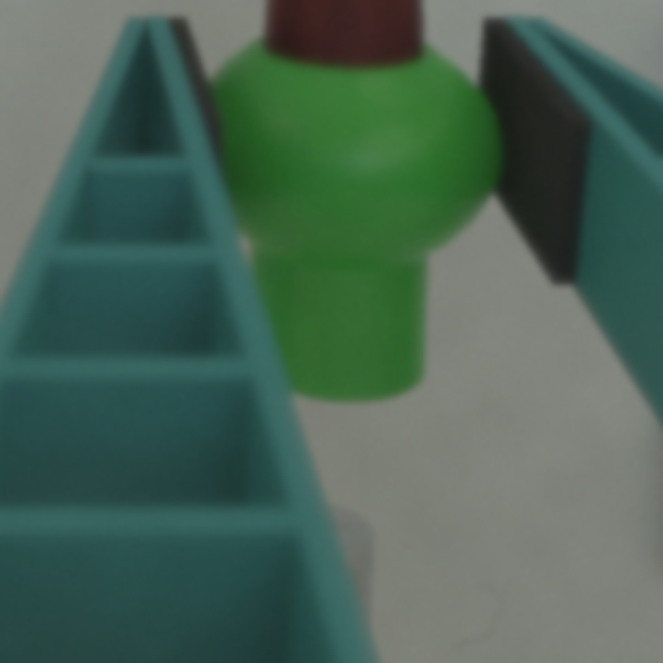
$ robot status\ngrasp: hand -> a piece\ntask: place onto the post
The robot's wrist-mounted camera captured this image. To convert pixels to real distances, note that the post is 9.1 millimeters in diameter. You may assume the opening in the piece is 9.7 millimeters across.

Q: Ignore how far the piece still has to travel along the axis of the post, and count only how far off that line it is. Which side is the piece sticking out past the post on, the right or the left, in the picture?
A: right
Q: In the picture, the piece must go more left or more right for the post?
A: More left
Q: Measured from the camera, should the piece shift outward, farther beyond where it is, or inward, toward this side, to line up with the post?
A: Outward
